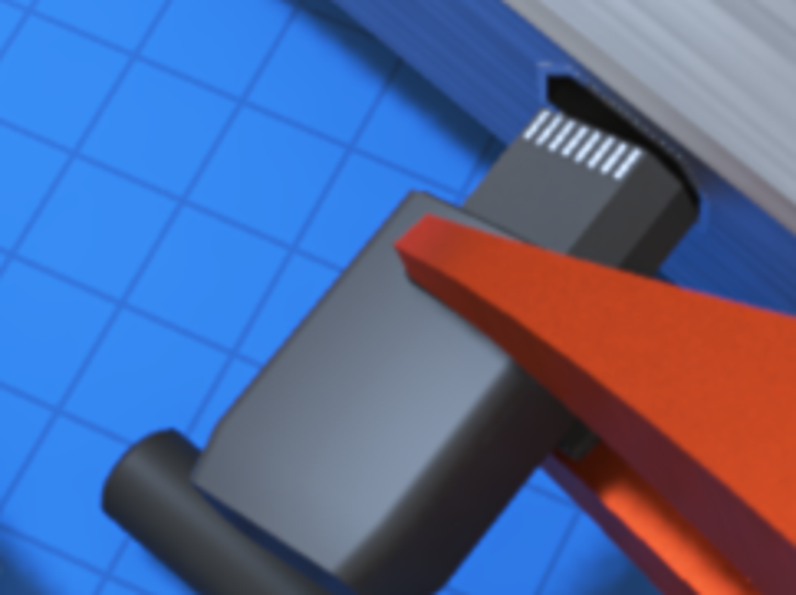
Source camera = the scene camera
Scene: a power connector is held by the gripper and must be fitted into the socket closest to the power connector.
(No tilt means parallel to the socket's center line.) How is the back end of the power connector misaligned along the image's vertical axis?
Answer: Tilted down

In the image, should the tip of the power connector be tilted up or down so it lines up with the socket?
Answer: down

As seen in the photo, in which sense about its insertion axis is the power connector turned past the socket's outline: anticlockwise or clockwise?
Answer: anticlockwise

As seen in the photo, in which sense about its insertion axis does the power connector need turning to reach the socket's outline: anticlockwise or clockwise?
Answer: clockwise

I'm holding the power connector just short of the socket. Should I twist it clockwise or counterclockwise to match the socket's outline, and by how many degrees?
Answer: Clockwise, 23 degrees.
